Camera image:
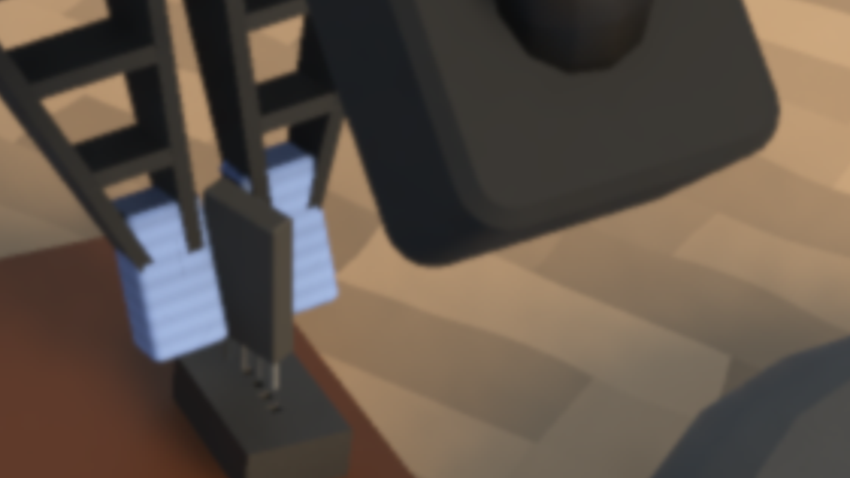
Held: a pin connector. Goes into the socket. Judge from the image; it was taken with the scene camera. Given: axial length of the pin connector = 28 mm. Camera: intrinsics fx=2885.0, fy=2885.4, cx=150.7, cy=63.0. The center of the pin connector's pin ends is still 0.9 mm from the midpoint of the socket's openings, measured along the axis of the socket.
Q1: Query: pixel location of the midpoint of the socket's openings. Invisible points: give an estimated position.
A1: [262, 389]

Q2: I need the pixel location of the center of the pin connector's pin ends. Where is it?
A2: [250, 373]

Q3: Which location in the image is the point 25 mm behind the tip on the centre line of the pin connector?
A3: [247, 222]

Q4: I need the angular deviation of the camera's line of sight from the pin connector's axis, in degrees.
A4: 44°

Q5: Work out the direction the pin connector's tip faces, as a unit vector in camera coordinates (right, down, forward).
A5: [0.03, 0.77, 0.64]

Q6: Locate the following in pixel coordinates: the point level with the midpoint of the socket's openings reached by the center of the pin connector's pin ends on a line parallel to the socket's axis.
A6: [249, 378]

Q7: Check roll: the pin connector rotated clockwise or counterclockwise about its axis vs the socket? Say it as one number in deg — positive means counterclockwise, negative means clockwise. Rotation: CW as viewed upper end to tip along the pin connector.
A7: 23

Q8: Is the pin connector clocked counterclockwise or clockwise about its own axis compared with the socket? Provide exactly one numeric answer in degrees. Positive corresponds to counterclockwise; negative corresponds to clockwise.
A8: 23

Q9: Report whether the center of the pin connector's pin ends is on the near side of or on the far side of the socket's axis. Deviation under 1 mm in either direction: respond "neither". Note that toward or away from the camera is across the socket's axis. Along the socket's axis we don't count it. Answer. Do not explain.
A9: far side

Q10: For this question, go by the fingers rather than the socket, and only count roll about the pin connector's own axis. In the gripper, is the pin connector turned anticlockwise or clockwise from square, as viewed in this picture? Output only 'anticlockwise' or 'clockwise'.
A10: anticlockwise

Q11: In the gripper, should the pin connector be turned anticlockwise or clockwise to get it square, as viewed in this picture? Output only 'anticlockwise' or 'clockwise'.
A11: clockwise

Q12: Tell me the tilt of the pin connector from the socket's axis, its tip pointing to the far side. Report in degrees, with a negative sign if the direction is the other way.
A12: 8

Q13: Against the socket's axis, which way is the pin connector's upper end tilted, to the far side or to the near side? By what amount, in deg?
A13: near side, 8°
